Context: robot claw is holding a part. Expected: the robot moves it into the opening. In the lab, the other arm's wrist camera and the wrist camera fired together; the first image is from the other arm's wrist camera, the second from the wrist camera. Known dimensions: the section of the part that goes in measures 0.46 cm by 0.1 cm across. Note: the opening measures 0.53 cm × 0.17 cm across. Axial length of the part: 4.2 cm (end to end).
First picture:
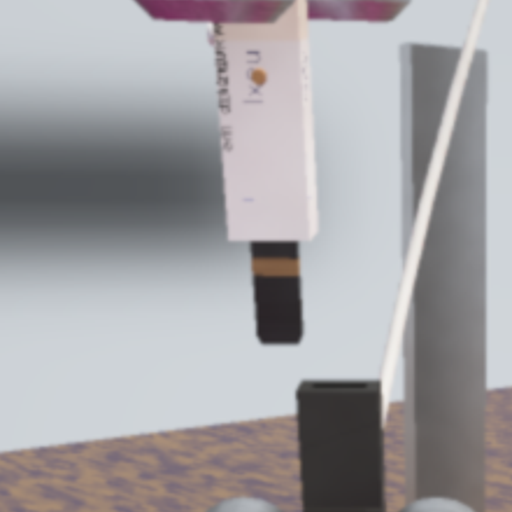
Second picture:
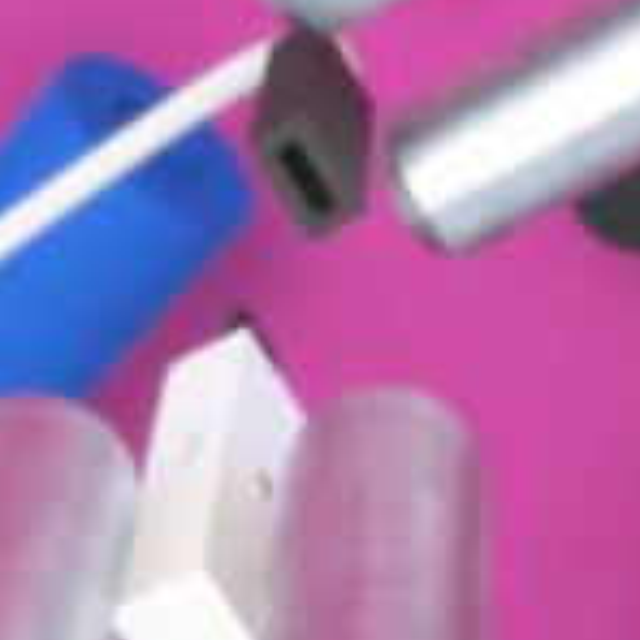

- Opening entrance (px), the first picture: [339, 385]
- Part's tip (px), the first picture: [280, 343]
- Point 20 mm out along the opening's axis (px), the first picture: [329, 170]
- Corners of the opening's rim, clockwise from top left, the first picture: [313, 383], [367, 383], [365, 388], [310, 388]
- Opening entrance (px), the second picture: [306, 179]
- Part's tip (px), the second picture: [254, 333]
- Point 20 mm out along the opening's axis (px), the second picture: [289, 291]
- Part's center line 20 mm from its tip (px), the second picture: [230, 462]
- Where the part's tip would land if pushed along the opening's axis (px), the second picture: [256, 321]
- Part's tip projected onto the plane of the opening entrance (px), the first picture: [282, 363]
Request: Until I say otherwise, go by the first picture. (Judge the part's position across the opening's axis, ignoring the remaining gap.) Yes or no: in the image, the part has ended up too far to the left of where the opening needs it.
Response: Yes
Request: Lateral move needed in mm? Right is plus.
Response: 5.5 mm
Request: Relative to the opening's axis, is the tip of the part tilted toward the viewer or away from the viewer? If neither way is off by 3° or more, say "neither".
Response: neither
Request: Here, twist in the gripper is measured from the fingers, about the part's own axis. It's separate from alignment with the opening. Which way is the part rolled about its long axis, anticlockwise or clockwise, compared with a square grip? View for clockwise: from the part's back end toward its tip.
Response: Anticlockwise
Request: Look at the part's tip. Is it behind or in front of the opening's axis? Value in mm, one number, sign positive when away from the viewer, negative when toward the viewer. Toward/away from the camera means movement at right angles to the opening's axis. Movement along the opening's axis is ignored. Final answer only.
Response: 8.9
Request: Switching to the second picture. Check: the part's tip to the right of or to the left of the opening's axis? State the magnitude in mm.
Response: 1.7 mm left
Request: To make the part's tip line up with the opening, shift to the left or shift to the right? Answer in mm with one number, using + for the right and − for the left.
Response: 1.7
